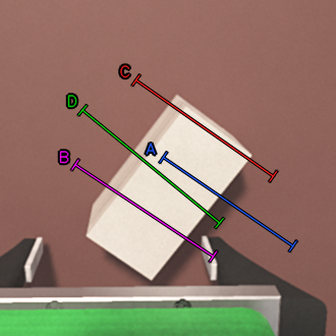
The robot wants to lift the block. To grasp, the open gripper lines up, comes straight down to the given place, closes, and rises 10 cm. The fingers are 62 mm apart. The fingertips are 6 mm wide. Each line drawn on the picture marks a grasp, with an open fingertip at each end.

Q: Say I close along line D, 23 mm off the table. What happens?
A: It's held firmly, and lifts cleanly.
